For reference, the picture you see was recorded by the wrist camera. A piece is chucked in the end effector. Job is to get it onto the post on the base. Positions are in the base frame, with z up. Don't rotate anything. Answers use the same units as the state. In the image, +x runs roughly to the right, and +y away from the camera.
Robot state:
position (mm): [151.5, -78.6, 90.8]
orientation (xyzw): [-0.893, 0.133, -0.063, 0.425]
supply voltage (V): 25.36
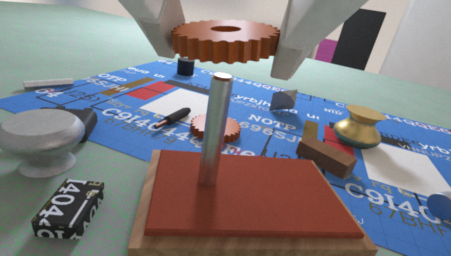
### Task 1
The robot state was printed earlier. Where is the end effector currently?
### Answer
[151.5, -78.6, 90.8]

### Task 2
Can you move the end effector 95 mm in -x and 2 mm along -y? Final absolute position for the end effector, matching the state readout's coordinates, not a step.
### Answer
[56.5, -80.6, 90.8]
